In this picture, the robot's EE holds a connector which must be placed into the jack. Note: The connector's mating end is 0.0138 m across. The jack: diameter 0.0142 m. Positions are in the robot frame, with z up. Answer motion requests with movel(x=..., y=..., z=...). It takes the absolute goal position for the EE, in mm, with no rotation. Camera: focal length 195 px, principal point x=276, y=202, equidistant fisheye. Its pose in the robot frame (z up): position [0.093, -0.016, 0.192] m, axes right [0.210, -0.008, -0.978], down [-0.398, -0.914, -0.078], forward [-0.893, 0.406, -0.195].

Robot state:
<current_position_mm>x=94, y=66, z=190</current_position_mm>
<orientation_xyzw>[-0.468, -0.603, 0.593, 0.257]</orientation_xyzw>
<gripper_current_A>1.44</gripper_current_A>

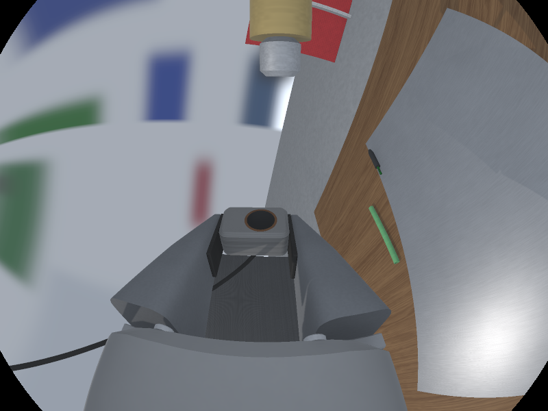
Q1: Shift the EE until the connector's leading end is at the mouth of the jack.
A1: movel(x=34, y=35, z=187)
